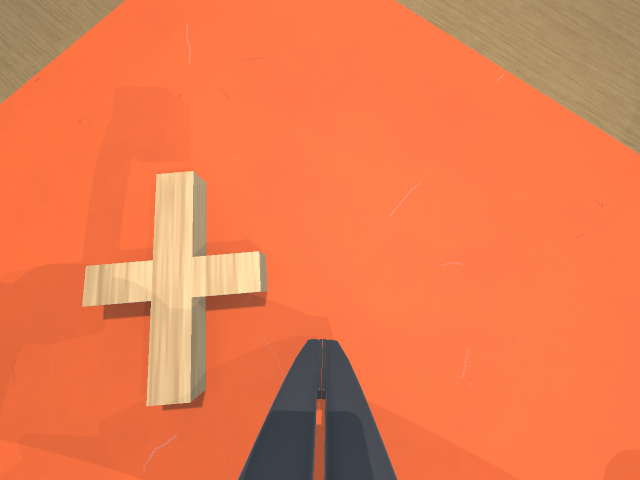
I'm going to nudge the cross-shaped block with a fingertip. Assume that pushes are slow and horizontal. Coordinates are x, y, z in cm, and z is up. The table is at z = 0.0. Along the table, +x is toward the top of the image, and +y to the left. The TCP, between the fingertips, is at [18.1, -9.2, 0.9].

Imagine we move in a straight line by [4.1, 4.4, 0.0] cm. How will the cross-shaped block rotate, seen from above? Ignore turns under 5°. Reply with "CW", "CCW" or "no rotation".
CCW
